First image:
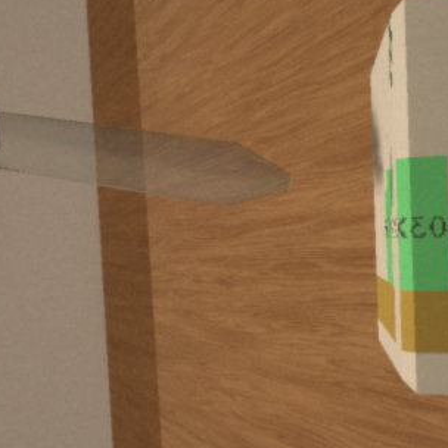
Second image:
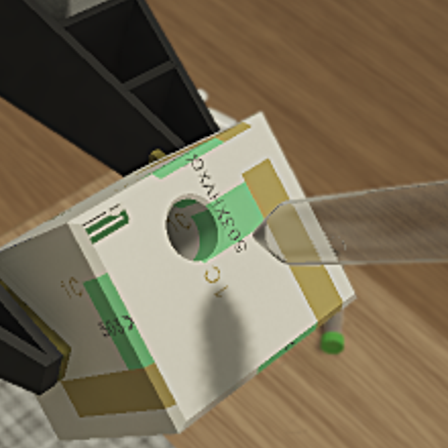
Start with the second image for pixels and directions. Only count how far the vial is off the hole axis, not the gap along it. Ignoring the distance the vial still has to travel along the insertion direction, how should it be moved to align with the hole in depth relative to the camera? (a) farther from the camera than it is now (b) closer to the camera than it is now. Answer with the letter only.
b

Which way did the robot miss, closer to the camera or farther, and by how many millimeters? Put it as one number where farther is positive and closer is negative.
+1 mm

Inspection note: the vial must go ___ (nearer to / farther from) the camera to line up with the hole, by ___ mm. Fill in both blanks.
Nearer to, 1 mm

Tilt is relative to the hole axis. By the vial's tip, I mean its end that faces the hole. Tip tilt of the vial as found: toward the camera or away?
As found, the tip is tilted 10° away from the camera.

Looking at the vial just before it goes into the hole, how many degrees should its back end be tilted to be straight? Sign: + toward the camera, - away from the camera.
-10°

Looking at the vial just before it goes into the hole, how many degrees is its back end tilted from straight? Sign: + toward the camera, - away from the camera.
+10°

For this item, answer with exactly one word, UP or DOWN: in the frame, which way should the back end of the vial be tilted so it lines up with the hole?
UP

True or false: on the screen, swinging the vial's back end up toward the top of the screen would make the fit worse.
False

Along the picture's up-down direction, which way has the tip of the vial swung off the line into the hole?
Upward

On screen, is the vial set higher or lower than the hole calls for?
lower

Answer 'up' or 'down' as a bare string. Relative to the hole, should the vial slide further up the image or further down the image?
up

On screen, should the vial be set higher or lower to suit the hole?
higher
